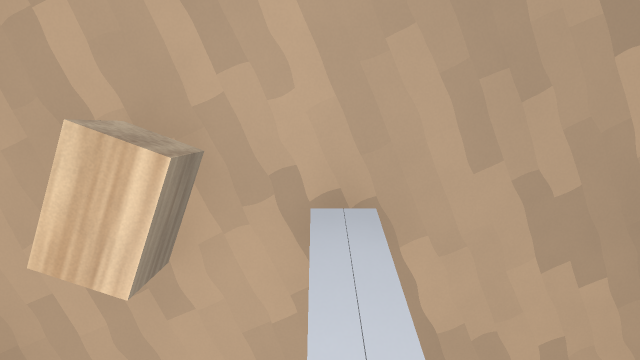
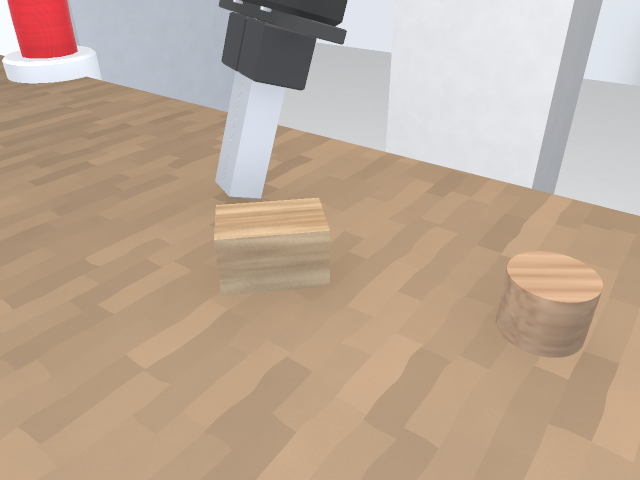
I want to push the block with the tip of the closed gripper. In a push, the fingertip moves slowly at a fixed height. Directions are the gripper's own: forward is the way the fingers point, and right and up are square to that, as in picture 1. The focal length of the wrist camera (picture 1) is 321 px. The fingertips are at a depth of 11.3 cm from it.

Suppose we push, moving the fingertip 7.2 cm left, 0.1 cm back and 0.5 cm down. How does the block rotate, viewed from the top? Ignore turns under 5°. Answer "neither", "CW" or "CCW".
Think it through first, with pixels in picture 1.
The push goes from [342, 229] to [136, 242].
In picture 1, it goes mostly left.
The center of mass is at [125, 203]. Projected to the push's height, it's at [136, 198].
The push's line passes below the center of mass.
Pushing left, below the center of mass, turns it clockwise.
Answer: CW
